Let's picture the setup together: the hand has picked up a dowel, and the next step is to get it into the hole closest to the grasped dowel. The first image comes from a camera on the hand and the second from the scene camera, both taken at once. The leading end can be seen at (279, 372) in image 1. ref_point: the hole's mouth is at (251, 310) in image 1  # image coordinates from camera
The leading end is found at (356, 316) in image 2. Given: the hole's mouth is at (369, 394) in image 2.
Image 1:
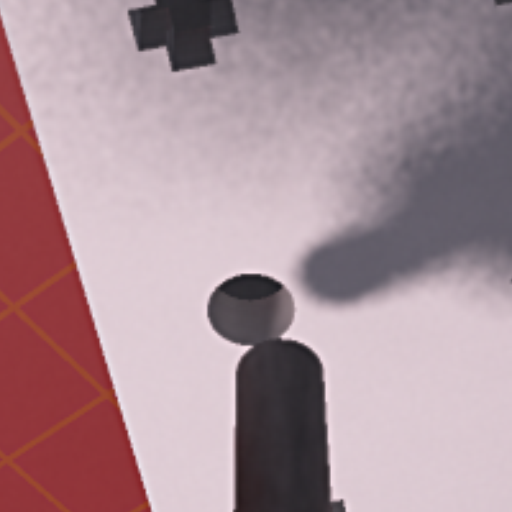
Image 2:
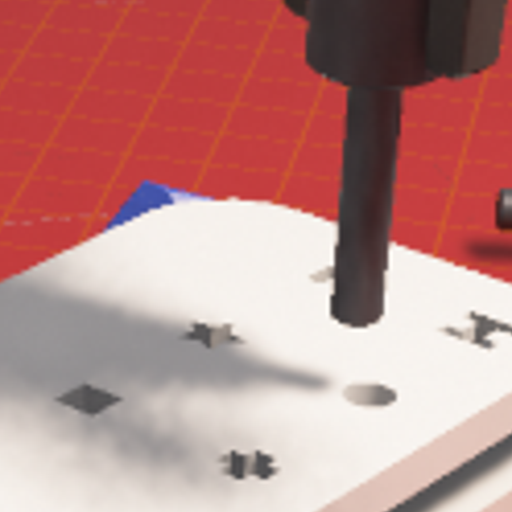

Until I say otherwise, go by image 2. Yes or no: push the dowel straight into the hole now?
No. Swing the dowel's tail end 2° away from the camera, pivoting on its leading end. Shift the dowel 2.9 mm right. Then push it straight in.
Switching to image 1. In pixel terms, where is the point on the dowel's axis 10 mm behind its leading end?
(281, 447)
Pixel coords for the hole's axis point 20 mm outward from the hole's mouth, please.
(253, 459)
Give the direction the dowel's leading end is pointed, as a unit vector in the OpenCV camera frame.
[0.01, -0.57, 0.82]
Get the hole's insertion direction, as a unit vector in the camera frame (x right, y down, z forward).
[-0.01, -0.61, 0.80]
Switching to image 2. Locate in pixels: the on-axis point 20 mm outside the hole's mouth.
(384, 260)
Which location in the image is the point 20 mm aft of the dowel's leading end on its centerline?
(367, 179)
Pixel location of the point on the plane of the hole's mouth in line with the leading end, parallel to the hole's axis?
(347, 392)
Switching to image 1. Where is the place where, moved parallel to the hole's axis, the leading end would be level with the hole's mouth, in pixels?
(276, 291)
